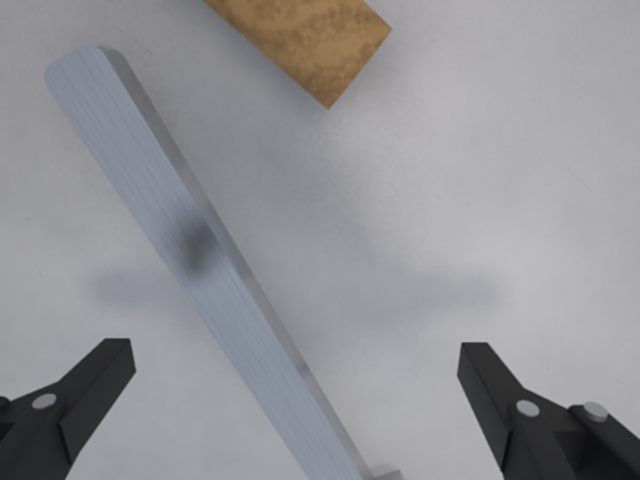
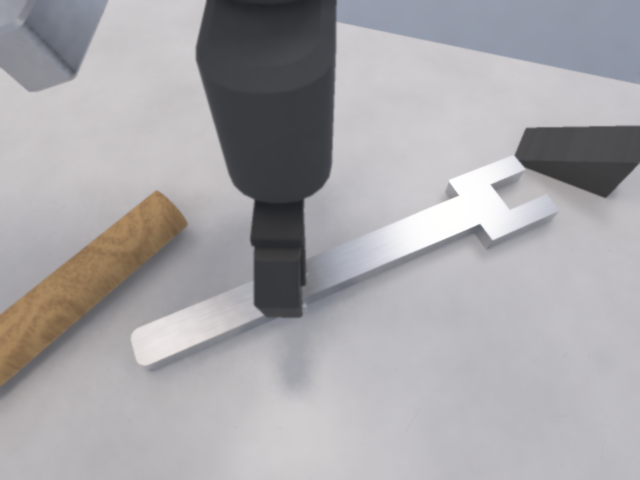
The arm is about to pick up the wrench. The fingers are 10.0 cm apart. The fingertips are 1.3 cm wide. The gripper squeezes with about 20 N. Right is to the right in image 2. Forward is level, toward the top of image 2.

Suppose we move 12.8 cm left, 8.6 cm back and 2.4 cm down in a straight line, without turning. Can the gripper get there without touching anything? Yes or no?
No
